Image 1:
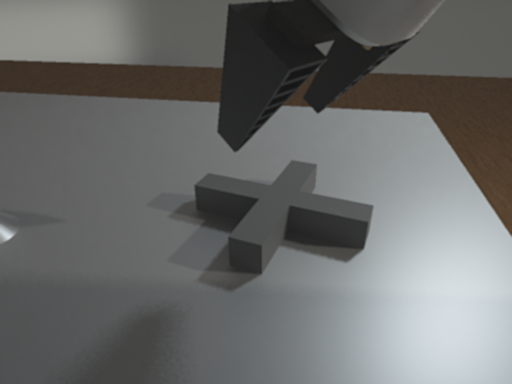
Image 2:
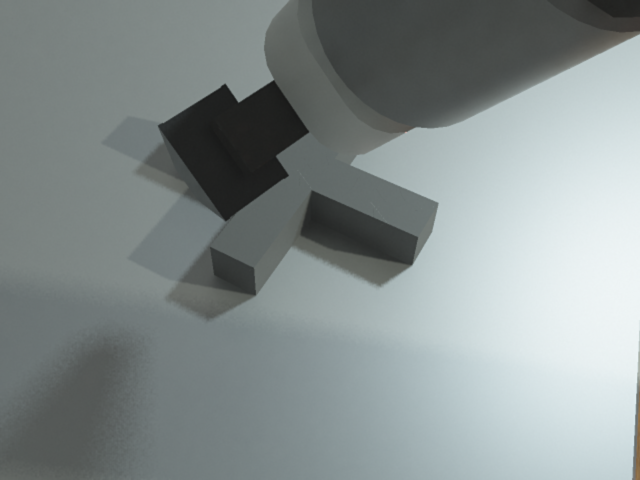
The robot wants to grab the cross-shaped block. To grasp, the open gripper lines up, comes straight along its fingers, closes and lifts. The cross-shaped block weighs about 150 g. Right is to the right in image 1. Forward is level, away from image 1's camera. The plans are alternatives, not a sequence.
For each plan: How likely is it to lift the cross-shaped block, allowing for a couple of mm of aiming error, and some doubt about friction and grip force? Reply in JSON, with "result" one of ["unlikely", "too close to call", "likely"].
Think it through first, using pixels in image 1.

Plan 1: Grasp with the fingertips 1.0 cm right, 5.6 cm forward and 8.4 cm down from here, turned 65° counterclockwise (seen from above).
Open fingertips: [260, 176] and [308, 219]
Their height above the table: 2.4 cm
Way in: clear.
The fingers overlap it by 0.7 cm from their tips.
They meet a corner or a slope.
That's too steep for friction to hold.
Answer: {"result": "unlikely"}

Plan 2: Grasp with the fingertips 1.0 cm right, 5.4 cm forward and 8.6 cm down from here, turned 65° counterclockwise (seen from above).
Open fingertips: [260, 179] and [308, 223]
Their height above the table: 2.2 cm
Way in: clear.
The fingers overlap it by 1.0 cm from their tips.
They meet a corner or a slope.
That's too steep for friction to hold.
Answer: {"result": "unlikely"}

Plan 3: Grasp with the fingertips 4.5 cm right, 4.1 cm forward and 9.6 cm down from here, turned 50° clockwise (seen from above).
Open fingertips: [276, 218] and [374, 217]
Their height above the table: 1.2 cm
Way in: a finger hits the cross-shaped block at [275, 216].
Answer: {"result": "unlikely"}
